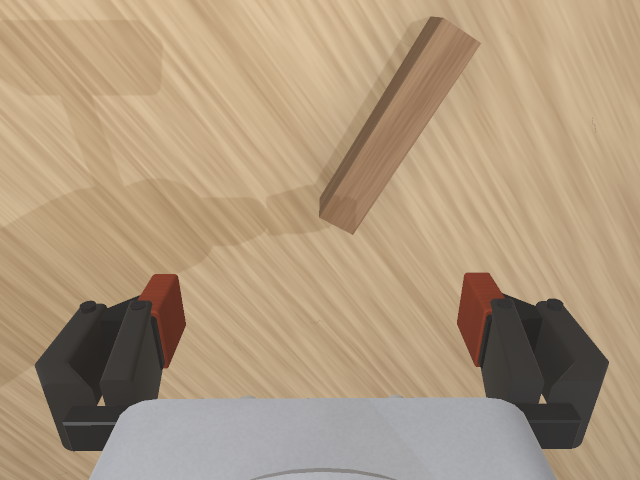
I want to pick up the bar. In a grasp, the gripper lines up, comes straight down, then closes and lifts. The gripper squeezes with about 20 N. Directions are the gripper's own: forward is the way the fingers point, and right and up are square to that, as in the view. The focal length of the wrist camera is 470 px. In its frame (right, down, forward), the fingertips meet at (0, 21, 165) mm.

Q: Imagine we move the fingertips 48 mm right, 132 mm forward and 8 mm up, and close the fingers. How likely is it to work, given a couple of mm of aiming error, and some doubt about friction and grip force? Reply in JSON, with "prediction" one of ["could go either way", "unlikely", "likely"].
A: {"prediction": "likely"}

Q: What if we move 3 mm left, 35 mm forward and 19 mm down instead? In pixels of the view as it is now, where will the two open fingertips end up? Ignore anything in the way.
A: (201, 291) and (424, 290)

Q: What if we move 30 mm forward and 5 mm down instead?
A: (203, 270) and (439, 269)

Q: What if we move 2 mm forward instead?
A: (184, 297) and (458, 295)

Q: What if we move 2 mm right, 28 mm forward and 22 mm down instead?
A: (211, 307) and (440, 306)
